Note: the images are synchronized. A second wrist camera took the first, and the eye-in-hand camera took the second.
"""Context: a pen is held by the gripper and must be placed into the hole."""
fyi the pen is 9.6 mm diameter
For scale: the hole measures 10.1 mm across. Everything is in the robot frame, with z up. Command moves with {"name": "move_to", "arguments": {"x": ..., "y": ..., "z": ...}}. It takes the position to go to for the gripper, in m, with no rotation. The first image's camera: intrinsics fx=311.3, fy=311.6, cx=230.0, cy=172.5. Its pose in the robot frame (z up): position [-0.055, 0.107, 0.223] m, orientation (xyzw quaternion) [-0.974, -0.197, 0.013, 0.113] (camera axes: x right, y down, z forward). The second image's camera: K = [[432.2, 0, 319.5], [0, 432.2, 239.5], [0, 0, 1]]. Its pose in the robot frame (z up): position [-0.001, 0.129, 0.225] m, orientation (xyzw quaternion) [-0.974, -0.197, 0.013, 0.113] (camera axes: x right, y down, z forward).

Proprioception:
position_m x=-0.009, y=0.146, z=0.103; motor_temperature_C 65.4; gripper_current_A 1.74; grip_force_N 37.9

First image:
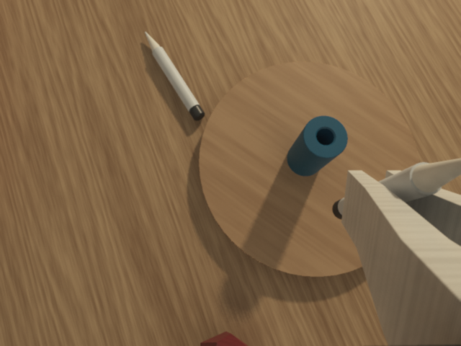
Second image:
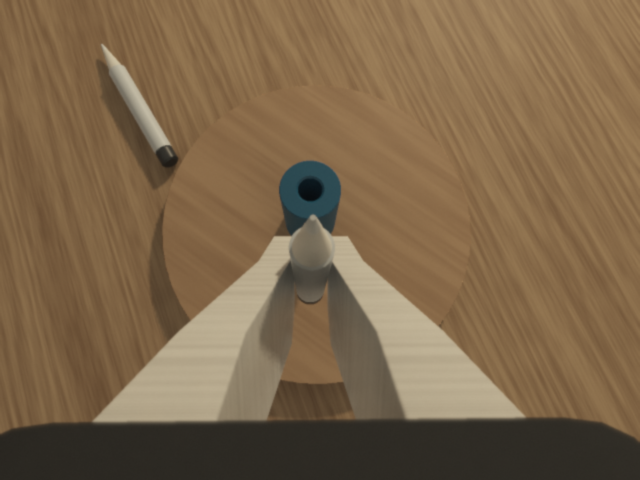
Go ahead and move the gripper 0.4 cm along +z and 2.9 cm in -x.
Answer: {"name": "move_to", "arguments": {"x": -0.038, "y": 0.146, "z": 0.107}}
